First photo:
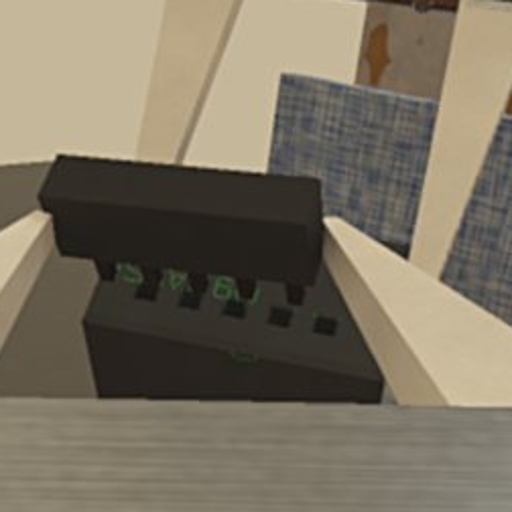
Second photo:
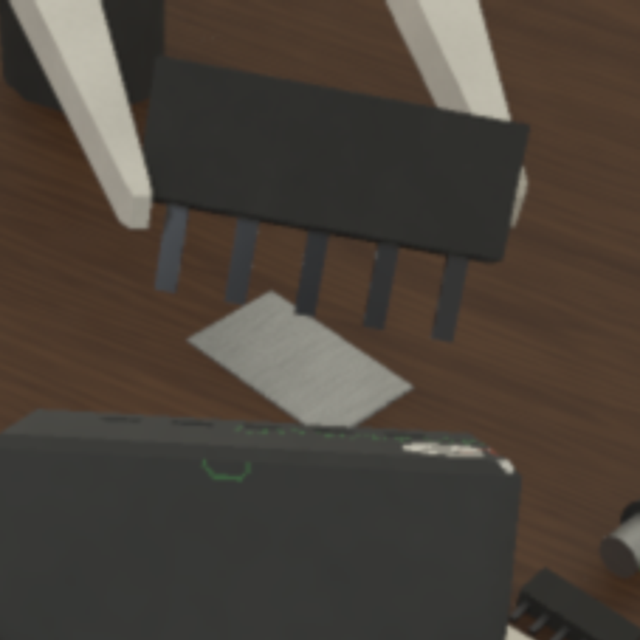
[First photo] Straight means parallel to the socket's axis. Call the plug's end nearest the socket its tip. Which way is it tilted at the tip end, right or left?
right
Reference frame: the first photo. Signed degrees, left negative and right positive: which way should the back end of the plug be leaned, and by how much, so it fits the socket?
+7°
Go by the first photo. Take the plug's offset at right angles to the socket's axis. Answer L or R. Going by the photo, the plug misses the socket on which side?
L
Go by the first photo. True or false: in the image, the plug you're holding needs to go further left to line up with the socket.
False
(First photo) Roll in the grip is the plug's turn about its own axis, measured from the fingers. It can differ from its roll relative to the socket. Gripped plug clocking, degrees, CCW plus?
-15°
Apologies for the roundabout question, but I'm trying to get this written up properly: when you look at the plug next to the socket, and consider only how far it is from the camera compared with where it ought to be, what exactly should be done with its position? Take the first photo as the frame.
Move it farther from the camera
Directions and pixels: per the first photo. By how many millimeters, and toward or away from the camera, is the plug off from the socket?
4.7 mm toward the camera.
